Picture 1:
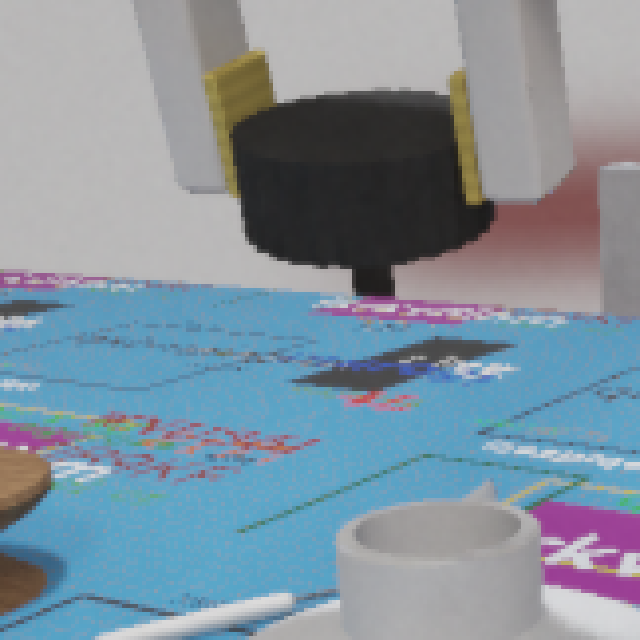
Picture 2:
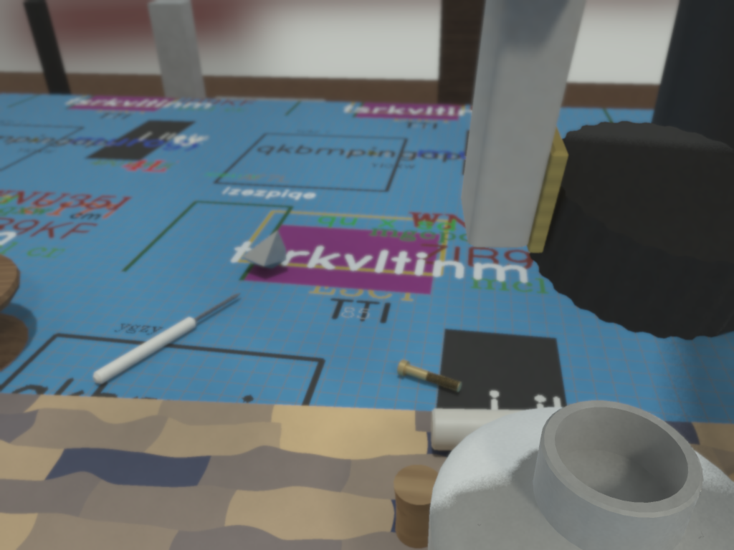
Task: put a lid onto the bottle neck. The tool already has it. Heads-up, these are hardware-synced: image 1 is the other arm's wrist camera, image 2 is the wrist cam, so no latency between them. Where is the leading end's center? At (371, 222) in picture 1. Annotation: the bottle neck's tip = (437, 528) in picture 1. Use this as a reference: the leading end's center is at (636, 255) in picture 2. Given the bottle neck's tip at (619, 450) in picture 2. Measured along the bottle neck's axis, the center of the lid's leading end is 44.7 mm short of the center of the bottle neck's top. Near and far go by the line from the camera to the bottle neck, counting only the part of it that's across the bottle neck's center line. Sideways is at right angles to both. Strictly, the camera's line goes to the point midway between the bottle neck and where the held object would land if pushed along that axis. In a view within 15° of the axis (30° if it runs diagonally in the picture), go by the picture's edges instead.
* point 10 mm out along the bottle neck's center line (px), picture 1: (433, 462)
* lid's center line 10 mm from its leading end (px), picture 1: (364, 152)
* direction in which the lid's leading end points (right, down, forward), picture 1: [0.02, 0.87, 0.49]
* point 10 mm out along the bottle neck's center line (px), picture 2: (629, 412)
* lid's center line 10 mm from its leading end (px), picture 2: (662, 204)
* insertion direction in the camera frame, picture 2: [0.02, 0.86, 0.51]
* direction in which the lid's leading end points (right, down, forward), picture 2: [-0.07, 0.73, 0.68]
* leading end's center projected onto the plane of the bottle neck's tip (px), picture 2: (588, 456)
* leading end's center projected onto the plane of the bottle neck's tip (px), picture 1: (393, 527)
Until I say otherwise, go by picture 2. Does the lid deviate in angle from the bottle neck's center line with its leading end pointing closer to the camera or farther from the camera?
farther
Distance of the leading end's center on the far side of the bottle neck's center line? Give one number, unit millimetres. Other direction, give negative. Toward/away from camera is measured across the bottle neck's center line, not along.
-4.4
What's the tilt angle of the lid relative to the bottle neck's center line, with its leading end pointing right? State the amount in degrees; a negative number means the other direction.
-10
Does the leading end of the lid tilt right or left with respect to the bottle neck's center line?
left
